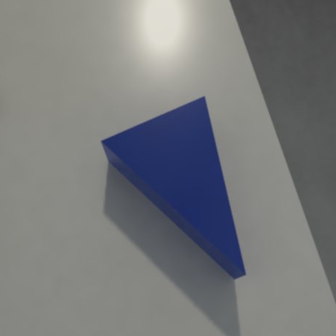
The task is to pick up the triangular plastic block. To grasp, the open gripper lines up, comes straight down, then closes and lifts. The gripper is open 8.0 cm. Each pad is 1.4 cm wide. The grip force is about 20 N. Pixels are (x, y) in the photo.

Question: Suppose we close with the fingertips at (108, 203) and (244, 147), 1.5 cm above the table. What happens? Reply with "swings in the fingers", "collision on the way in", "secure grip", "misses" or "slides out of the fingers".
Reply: secure grip
